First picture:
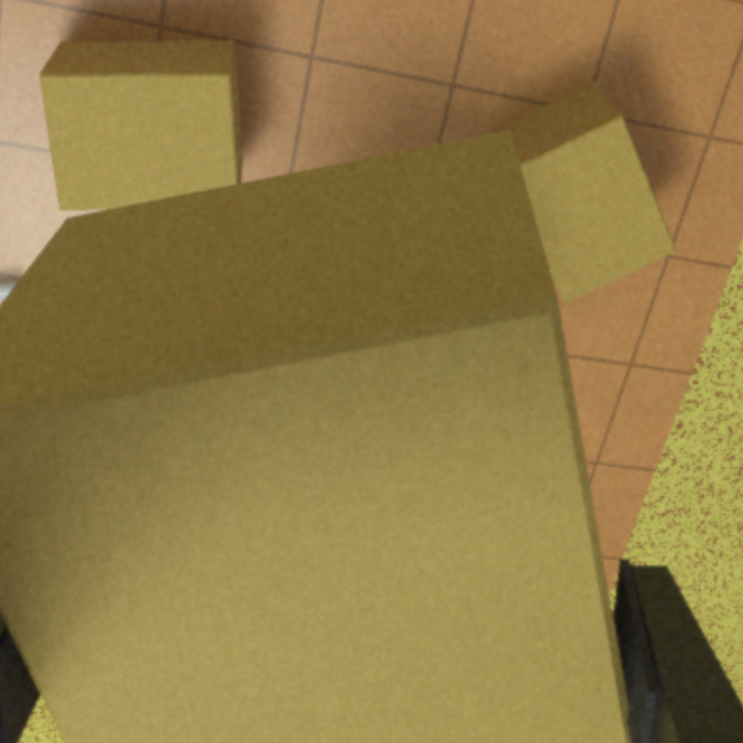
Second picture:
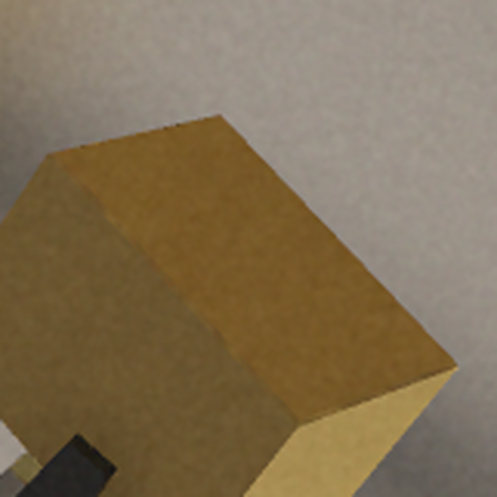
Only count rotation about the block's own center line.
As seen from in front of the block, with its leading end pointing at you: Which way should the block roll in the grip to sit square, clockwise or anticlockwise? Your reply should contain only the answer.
Anticlockwise
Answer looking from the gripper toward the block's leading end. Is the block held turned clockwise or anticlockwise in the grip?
Anticlockwise
